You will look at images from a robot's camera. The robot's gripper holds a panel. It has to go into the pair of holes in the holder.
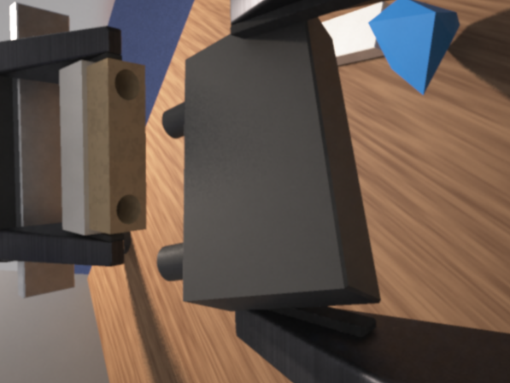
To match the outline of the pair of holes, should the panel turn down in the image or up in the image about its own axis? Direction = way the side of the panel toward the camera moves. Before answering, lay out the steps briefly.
Across its leading end, its midline runs from (165, 280) to (170, 113)
Matched to the pair of holes, that would run from (187, 280) to (150, 104)
So it's rolled about 20° up in the image
Answer: Down
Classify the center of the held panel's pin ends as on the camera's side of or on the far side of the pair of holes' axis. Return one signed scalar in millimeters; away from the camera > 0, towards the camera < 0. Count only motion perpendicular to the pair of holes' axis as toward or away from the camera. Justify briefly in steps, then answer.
Leading end at (168, 189), pair of holes at (128, 147)
Gap along the axis ≈ 20.5 mm
Pushed straight in, it lands at (115, 186)
Its miss has a component of 13.3 px towards the camera
Scale that way ≈ 3.2 px/mm
Offset = 13.3 / 3.2 = 4.2 mm
Answer: -4.2
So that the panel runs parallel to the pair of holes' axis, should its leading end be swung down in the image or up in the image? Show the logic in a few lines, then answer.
Leading end at (168, 189)
30 mm back along its center line: (305, 145)
If it were straight, that would be at (295, 196)
The difference has a component of 51.3 px up in the image
At about 6.23 px/mm, that's 51.3 / 6.23 = 8.2 mm
Its back end leans asin(8.2 / 30) = 16° that way, so its leading end points down in the image
Answer: Up
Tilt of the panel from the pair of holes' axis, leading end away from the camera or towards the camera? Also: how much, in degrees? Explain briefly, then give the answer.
If it were straight, the panel would be seen about 41° from end-on
It's seen about 53° from end-on
Its back end leans 53 - 41 = 12° away from the camera, so its leading end points towards the camera
Answer: Towards, 12°
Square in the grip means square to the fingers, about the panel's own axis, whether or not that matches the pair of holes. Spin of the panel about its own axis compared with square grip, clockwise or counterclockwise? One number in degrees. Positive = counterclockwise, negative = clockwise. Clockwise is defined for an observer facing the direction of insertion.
-23
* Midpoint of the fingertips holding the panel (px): (239, 165)
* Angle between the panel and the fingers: 18°
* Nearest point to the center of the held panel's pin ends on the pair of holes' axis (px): (182, 143)
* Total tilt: 19°
